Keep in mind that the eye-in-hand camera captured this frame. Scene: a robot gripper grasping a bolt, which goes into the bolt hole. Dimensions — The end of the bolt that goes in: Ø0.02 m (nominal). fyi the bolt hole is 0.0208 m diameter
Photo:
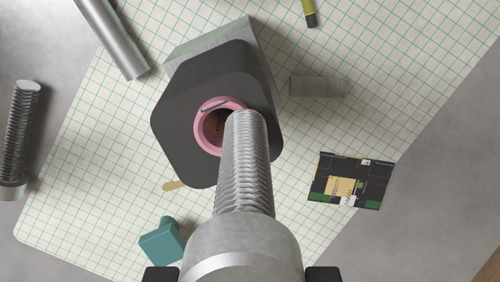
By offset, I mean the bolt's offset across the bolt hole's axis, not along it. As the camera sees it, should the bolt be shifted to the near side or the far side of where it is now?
the far side
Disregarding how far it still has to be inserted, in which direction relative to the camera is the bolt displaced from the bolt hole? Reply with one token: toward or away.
toward
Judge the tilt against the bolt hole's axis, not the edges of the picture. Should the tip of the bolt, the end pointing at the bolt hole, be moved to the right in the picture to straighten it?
No
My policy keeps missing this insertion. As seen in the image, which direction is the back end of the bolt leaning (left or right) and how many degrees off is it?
Left, 2 degrees
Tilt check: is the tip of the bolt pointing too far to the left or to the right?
right
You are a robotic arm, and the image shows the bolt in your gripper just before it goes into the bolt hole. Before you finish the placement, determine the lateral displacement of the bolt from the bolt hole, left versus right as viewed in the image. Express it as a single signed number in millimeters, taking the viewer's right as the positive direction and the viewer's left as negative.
+10.5 mm
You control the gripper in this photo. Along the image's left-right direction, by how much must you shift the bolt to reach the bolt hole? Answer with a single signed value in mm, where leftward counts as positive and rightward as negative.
+10.5 mm
